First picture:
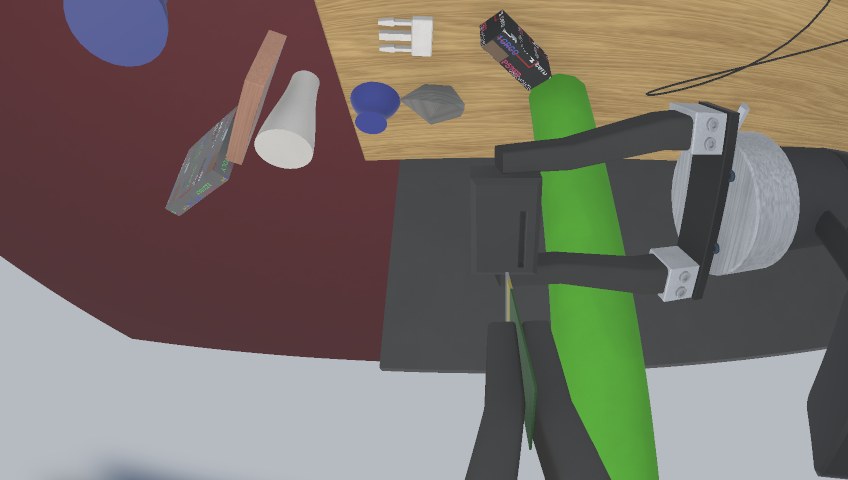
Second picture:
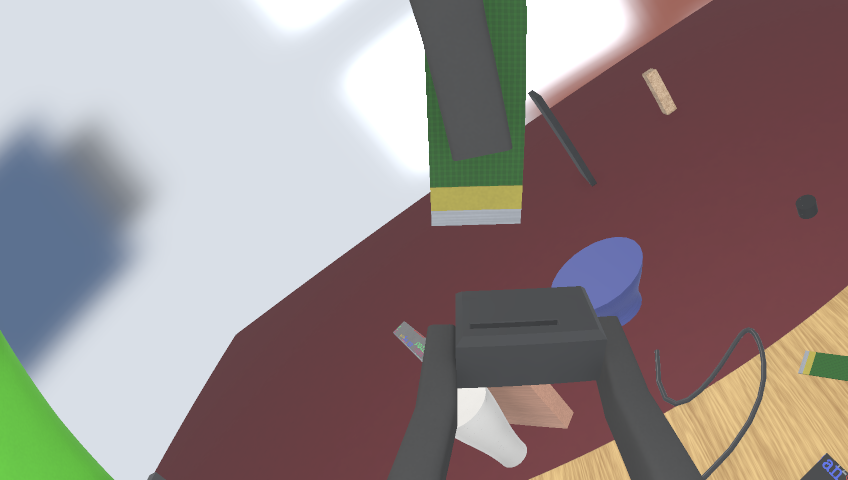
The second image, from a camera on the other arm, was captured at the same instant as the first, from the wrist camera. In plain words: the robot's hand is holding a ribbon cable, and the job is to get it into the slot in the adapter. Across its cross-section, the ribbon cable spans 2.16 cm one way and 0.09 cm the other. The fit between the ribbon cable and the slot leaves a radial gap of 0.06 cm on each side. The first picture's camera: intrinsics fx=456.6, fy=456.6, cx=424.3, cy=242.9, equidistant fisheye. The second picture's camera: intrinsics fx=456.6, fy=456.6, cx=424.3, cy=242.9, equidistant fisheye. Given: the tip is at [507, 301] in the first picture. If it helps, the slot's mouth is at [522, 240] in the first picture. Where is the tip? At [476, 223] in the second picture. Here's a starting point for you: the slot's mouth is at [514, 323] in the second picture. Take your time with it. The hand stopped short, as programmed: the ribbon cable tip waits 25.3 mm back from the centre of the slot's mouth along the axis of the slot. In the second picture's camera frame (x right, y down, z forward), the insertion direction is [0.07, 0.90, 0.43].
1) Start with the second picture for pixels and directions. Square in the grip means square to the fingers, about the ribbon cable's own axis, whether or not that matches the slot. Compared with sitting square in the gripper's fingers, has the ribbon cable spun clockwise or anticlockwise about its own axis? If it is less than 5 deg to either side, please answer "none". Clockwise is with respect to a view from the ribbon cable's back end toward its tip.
none

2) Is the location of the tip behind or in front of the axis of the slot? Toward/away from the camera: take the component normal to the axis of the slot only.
behind

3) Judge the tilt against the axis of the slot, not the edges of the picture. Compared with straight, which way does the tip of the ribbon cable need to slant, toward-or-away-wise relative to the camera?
Toward the camera

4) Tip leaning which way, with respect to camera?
Away from the camera.

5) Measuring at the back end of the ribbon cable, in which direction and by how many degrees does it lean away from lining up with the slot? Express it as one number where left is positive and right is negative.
-2.2°

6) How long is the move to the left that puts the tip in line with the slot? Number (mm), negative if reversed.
-9.7

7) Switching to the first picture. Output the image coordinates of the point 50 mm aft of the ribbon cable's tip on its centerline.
[531, 413]

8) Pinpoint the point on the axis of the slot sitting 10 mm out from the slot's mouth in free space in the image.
[525, 253]

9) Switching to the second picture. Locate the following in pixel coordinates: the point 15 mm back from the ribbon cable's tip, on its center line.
[476, 165]

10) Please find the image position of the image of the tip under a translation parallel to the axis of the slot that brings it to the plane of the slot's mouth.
[478, 310]

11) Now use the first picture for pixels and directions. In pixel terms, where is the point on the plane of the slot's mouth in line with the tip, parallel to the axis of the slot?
[503, 262]
